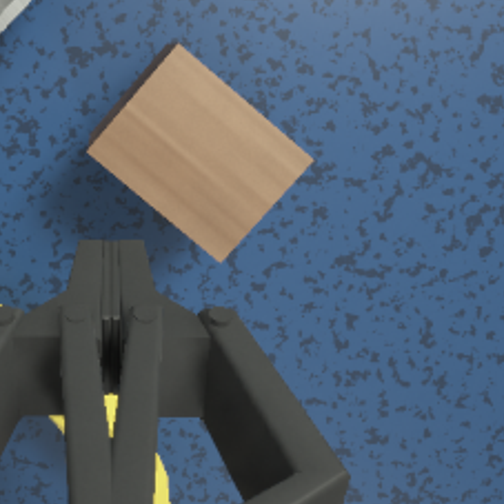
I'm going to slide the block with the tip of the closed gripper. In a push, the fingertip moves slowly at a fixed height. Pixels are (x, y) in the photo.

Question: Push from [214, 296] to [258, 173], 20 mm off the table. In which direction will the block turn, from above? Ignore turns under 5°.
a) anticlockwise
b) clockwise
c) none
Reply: a
